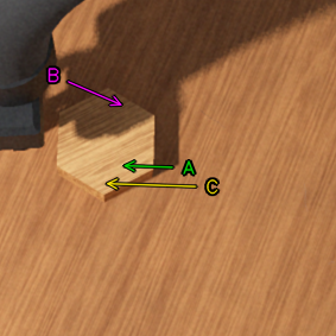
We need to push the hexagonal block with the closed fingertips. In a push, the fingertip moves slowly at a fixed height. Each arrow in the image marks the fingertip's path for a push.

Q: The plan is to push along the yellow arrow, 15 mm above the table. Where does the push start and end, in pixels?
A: From (195, 186) to (107, 183)

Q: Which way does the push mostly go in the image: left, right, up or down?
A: left

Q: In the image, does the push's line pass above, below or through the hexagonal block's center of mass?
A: Below it

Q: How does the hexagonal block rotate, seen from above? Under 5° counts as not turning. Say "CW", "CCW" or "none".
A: CW
